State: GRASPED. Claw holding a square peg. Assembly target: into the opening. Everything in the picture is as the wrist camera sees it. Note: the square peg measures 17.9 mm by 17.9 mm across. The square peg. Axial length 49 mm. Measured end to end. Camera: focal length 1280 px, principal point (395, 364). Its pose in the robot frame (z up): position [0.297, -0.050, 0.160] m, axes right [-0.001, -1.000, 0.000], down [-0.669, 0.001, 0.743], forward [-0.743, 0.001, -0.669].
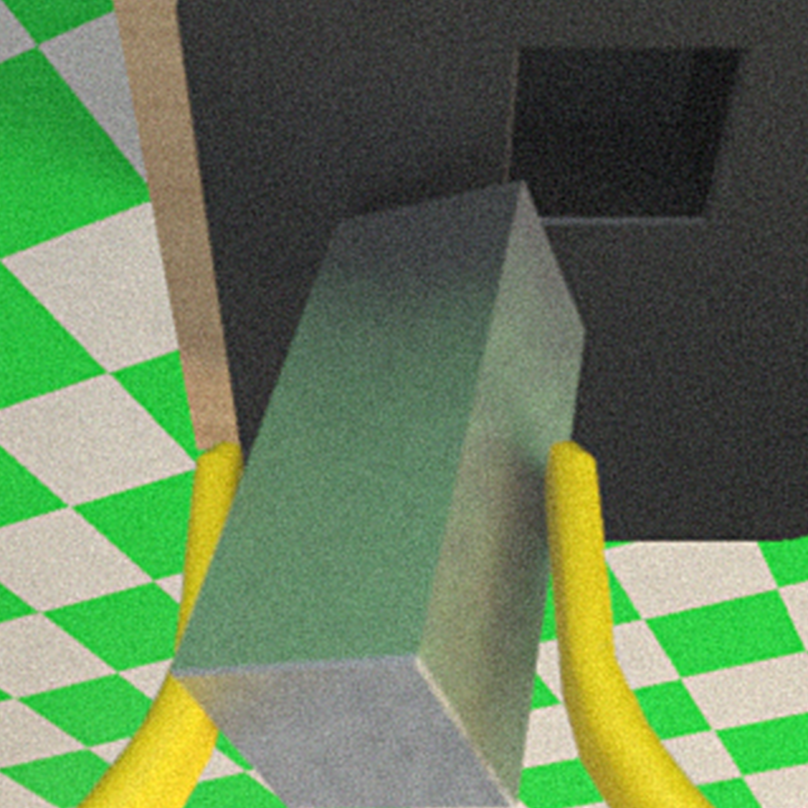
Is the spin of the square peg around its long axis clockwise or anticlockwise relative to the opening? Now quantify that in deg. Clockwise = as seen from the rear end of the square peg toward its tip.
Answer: Anticlockwise, 23°
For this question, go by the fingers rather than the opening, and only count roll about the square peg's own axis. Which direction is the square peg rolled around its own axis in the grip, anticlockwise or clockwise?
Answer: Anticlockwise
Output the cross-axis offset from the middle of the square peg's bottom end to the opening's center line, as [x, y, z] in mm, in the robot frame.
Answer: [12.5, -13.1, 0.0]
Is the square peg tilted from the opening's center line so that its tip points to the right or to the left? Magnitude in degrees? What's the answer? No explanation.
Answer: Right, 11°
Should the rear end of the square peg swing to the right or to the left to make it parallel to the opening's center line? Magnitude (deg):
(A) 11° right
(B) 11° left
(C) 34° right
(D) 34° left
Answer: A
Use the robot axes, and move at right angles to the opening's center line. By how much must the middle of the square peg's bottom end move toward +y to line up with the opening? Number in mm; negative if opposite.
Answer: -13.1
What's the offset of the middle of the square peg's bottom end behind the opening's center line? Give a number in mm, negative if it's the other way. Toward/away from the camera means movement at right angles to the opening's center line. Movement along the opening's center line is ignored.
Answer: 10.1
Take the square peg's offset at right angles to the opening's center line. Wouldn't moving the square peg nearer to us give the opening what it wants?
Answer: Yes
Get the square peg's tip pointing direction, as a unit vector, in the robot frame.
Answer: [-0.05, -0.20, -0.98]
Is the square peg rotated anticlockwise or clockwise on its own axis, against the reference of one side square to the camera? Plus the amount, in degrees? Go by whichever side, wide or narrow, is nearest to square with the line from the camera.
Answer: Anticlockwise, 32°
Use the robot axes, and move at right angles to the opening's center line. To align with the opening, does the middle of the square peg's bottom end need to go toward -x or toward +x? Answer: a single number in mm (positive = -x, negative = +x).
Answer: -12.5
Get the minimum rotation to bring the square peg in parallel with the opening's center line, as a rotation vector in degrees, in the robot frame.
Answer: [12, -3, 0]
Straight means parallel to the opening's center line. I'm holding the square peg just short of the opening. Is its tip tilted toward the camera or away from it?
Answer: Away from the camera.
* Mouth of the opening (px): (617, 141)
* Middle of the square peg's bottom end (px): (463, 274)
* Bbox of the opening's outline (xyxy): [505, 52, 743, 220]
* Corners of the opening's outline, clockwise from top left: (519, 52), (743, 52), (703, 220), (505, 220)
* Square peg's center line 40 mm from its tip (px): (372, 635)
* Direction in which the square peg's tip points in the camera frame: [0.20, -0.69, 0.70]
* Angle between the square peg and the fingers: 14°
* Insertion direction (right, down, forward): [0.00, -0.74, 0.67]
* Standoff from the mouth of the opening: 3.7 mm
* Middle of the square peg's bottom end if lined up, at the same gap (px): (622, 168)
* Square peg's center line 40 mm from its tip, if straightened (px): (483, 661)
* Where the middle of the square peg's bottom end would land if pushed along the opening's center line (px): (462, 246)
